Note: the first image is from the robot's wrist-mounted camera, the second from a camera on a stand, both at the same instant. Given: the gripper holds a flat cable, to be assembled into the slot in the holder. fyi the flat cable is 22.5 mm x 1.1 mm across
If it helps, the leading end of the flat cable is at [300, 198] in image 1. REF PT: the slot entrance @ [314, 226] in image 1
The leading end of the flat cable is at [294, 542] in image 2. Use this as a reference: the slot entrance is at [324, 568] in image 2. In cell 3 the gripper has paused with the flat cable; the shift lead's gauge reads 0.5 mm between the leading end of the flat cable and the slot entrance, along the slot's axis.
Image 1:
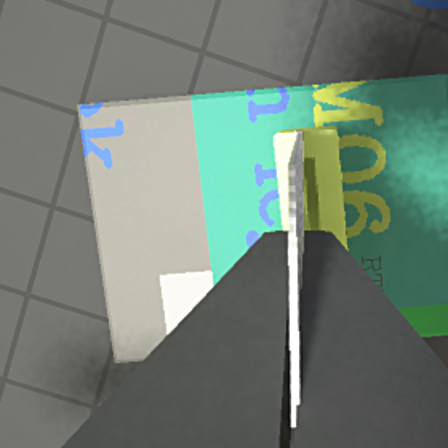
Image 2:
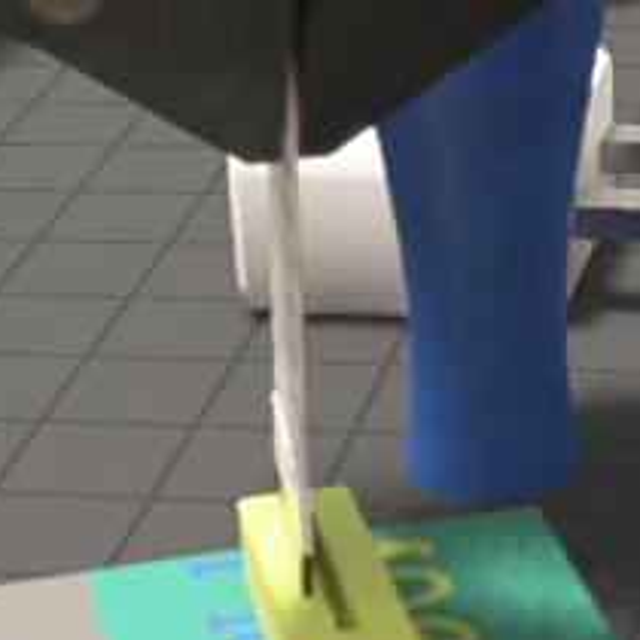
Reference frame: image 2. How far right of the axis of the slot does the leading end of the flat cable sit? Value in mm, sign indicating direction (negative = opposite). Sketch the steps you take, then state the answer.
Leading end at [294, 542], slot at [324, 568]
Gap along the axis ≈ 0.5 mm
Pushed straight in, it lands at [294, 547]
Its miss has a component of 27.6 px left
Scale that way ≈ 11.16 px/mm
Offset = 27.6 / 11.16 = 2.5 mm
So: -2.5

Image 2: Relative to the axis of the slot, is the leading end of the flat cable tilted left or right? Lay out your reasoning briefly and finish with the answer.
Leading end at [294, 542]
30 mm back along its center line: [283, 222]
If it were straight, that would be at [269, 227]
The difference has a component of 14.9 px right
At about 11.77 px/mm, that's 14.9 / 11.77 = 1.3 mm
Its tail end leans asin(1.3 / 30) = 2° that way, so its leading end points left
So: Left

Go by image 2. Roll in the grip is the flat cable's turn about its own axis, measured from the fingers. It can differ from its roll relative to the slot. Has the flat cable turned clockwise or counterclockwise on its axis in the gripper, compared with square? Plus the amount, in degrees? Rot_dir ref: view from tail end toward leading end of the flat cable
0 degrees

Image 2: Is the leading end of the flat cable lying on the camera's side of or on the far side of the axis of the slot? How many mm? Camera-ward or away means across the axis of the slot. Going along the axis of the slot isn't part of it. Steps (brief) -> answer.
Image 2: leading end at [294, 542], slot at [324, 568]
Image 1: leading end at [300, 198], slot at [314, 226]
Let g be the gap along the axis, d the offset away from image 2's camera, and s the offset to the right in image 2
s ≈ -2.5 mm
In image 2 it looks 2.6 mm out along the axis: 0.89 g + 0.46 d = 2.6
In image 1 it looks -4.2 mm out along the axis: 0.22 g - 0.97 d - 0.1 s = -4.2
Solving: g = 0.5 mm, d = 4.7 mm
So: 4.7 mm to the far side

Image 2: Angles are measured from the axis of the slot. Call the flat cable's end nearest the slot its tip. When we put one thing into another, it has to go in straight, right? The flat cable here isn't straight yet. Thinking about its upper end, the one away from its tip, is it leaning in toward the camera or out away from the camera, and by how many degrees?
Out away from the camera, 2 degrees.

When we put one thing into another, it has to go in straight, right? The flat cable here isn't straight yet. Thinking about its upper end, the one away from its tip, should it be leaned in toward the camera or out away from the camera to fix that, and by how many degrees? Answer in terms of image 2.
In toward the camera, 2 degrees.

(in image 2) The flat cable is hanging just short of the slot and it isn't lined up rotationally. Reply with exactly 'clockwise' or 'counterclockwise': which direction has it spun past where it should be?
clockwise

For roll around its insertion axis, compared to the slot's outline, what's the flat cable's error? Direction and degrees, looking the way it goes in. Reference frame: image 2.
Clockwise 4°

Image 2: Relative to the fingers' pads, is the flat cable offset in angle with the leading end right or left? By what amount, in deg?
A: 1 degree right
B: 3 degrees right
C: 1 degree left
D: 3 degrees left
D
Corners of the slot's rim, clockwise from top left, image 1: [302, 158], [312, 157], [325, 292], [315, 293]
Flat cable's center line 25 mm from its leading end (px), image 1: [298, 226]
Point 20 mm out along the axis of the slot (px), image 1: [309, 257]
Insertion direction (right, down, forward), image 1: [-0.02, -0.17, 0.99]
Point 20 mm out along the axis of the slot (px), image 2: [308, 361]
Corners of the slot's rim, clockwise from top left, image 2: [291, 514], [309, 511], [359, 627], [339, 630]
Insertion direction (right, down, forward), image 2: [0.07, 0.86, 0.51]
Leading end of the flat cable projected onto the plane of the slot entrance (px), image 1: [300, 197]

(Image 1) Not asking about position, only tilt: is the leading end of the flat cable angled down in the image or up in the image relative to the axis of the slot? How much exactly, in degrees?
2 degrees down

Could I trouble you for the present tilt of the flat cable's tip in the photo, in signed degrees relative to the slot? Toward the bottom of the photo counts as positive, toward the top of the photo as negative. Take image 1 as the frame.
+2°
